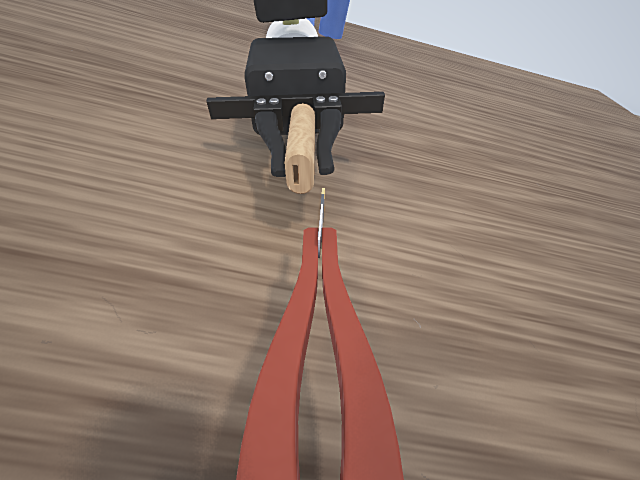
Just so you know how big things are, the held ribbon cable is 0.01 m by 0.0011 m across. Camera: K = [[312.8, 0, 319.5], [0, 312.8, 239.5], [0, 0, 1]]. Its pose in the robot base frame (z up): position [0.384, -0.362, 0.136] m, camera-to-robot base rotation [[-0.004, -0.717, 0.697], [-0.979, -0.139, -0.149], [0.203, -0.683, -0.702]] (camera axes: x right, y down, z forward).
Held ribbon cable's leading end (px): (323, 197)
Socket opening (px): (295, 175)
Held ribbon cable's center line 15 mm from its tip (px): (321, 221)
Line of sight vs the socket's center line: 35 deg
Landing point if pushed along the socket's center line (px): (323, 165)
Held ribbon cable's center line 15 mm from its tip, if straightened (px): (323, 222)
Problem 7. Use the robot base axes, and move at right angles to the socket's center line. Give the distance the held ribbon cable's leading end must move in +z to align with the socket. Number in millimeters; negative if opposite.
-8.2
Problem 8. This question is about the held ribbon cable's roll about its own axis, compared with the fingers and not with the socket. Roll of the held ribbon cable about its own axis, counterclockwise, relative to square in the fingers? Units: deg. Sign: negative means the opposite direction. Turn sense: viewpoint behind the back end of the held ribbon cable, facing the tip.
0
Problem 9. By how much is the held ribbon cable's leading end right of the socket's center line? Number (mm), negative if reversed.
12.9
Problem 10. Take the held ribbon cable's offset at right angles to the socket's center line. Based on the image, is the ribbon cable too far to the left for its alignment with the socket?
No
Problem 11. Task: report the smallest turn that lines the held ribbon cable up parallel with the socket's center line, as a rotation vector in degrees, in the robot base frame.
[0, 1, 3]
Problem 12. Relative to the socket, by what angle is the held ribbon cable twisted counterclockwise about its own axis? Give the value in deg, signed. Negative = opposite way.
0
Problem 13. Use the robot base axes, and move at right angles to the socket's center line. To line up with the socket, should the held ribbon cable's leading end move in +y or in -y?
+y
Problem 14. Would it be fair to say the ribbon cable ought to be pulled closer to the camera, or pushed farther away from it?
pushed
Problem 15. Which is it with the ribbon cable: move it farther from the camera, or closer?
Move it farther from the camera, 6.4 mm.
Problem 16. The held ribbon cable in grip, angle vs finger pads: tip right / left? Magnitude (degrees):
4 deg right
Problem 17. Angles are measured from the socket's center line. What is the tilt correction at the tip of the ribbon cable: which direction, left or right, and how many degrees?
Left, 4°
